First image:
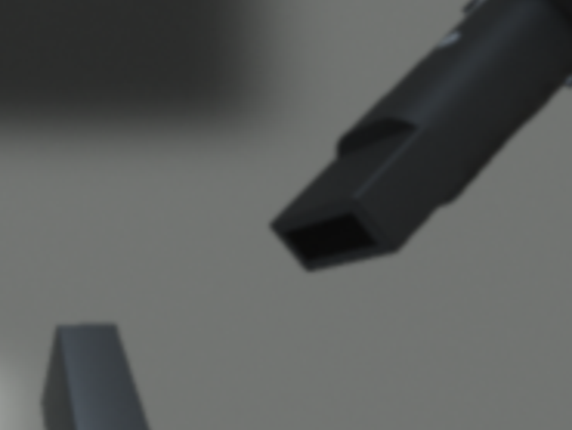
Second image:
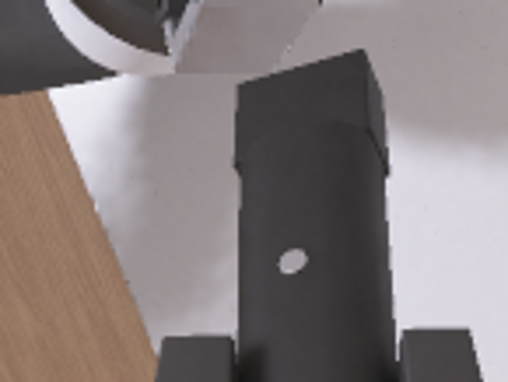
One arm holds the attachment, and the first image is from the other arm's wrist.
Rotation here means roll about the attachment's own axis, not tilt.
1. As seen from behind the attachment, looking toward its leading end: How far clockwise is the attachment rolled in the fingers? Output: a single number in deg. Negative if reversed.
-19

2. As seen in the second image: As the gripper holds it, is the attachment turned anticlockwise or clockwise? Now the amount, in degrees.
anticlockwise, 19°

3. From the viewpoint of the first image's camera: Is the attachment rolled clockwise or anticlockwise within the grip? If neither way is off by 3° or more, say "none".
clockwise
